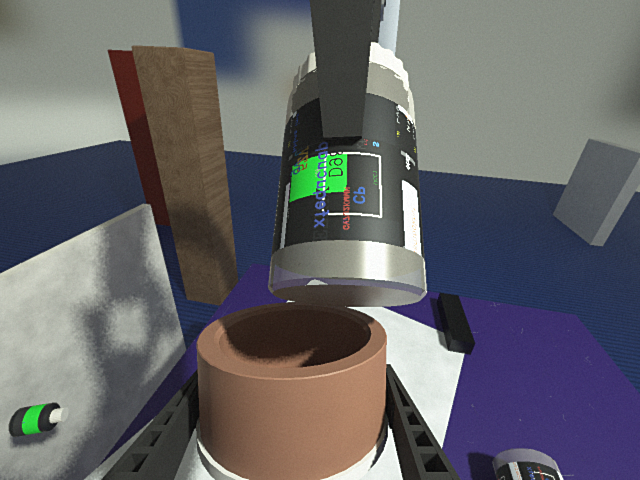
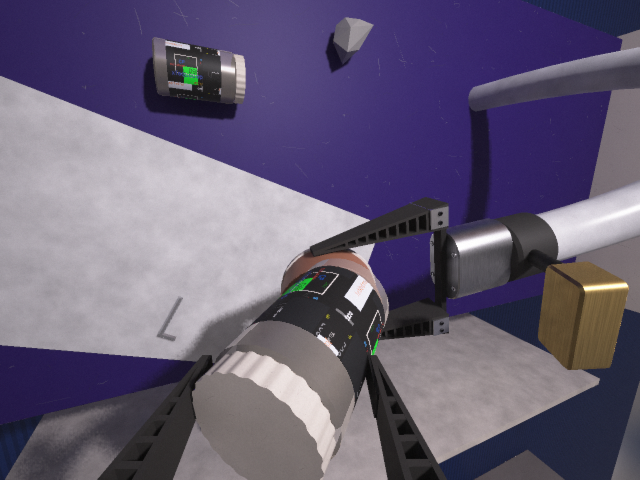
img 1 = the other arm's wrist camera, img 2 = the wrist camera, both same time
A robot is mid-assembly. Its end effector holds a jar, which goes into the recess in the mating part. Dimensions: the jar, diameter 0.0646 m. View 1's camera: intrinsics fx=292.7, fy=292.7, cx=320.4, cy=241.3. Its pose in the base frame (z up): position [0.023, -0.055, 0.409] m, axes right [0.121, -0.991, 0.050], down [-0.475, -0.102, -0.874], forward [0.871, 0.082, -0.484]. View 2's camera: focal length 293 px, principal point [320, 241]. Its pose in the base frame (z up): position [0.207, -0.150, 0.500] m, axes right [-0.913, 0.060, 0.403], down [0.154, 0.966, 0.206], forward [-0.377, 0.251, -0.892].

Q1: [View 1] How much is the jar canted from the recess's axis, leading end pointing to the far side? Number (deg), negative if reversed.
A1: -24
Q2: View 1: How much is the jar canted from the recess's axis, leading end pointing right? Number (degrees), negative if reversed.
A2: -3
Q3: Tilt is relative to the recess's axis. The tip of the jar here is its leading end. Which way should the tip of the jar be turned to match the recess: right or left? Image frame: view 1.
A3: Right
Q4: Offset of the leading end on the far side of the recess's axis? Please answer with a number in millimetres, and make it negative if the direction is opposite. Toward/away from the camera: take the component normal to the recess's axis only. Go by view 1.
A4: -12.1
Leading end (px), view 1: [345, 298]
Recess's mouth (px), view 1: [294, 328]
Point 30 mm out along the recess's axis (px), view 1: [293, 264]
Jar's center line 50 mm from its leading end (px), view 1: [347, 192]
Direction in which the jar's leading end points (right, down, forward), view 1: [-0.05, 0.95, -0.32]
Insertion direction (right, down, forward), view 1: [0.00, 1.00, 0.09]
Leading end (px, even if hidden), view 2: [343, 299]
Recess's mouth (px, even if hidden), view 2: [330, 314]
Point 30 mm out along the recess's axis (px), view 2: [332, 338]
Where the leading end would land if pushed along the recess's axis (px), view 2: [341, 287]
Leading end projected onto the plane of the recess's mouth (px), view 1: [345, 339]
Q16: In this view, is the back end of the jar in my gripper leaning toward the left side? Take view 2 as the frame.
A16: Yes
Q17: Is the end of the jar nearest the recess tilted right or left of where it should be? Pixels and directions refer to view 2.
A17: right
